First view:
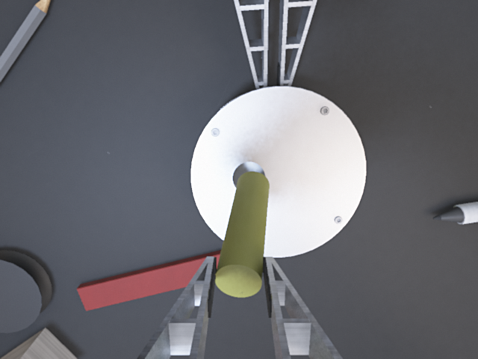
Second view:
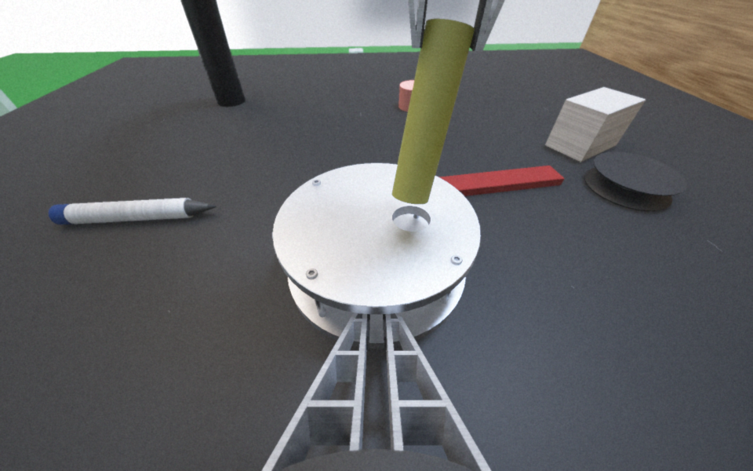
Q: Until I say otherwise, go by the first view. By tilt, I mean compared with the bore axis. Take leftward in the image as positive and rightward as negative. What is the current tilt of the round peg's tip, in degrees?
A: -8°
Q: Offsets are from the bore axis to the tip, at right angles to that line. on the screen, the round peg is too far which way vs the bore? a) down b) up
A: a
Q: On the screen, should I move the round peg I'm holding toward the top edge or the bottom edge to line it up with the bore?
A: top
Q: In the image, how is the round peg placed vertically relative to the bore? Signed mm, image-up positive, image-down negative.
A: -1 mm
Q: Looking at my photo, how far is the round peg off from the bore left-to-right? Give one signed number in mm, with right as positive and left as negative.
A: +2 mm
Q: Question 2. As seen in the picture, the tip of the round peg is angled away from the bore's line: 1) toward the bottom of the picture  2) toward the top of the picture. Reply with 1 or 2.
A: 2
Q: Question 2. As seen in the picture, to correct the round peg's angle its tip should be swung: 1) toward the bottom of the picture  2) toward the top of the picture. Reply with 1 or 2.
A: 1
